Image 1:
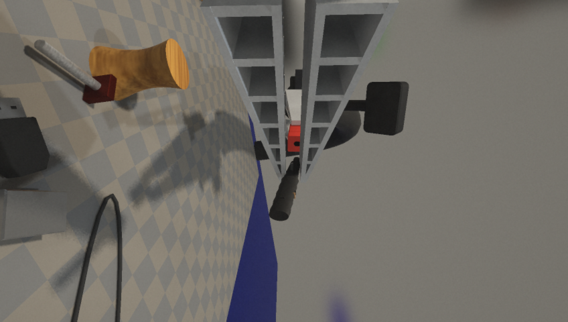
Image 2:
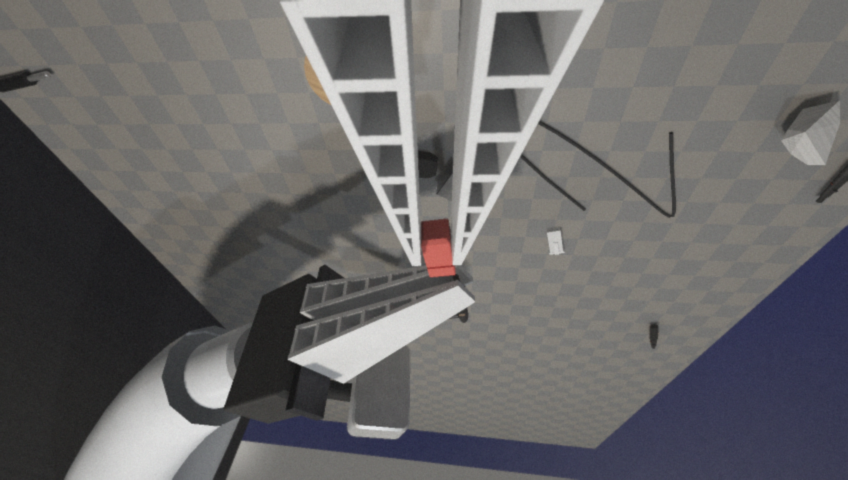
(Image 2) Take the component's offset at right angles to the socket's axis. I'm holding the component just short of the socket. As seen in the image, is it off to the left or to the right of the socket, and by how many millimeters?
To the right, 4.7 mm
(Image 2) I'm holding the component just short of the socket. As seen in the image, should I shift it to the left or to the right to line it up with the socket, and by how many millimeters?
To the left, 4.7 mm
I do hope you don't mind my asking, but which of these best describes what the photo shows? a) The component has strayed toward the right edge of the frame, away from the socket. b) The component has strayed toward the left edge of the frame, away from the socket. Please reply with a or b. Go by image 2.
a
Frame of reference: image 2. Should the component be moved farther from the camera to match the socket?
Yes
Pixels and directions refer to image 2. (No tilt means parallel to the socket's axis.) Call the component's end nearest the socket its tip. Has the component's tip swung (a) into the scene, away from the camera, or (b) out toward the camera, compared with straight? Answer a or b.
b
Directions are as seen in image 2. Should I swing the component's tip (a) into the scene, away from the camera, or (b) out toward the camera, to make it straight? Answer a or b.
a
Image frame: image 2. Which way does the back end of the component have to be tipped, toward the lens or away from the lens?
Toward the lens
